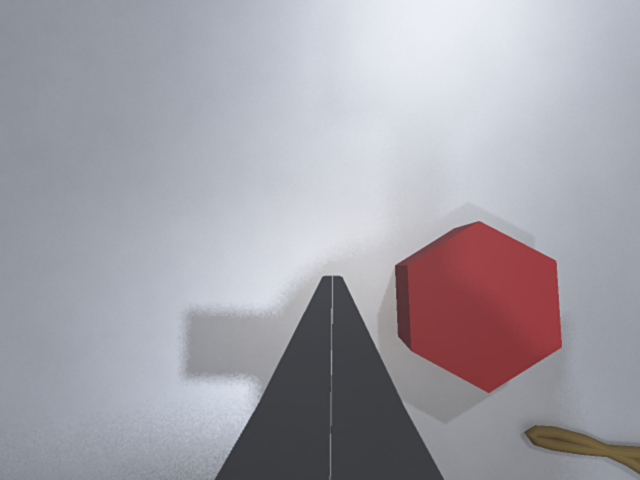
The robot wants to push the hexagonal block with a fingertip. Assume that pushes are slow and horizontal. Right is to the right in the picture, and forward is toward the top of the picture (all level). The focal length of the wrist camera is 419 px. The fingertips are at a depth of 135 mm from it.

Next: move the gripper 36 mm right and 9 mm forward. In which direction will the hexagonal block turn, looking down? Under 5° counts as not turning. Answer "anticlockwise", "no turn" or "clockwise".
clockwise

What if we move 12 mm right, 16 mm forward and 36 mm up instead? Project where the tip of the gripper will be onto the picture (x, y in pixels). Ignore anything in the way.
(382, 221)

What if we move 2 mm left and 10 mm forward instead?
(324, 250)
